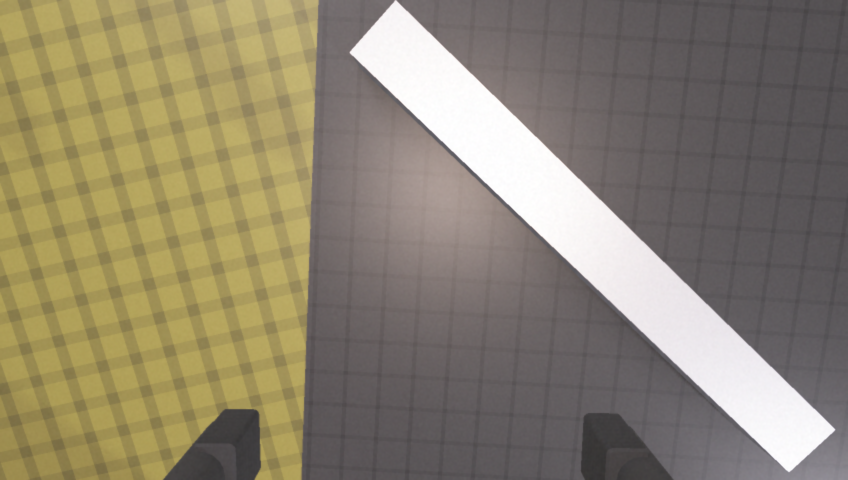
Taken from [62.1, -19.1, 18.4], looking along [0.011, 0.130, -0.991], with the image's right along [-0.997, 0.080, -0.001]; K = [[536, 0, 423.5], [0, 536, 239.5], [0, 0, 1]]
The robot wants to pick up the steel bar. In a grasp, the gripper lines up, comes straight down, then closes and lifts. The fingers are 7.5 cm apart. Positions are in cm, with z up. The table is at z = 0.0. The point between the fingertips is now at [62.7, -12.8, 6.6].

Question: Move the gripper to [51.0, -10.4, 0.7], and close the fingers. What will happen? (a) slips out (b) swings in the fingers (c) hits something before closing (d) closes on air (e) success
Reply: b

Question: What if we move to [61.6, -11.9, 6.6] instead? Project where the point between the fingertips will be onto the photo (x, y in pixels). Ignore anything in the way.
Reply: [471, 475]
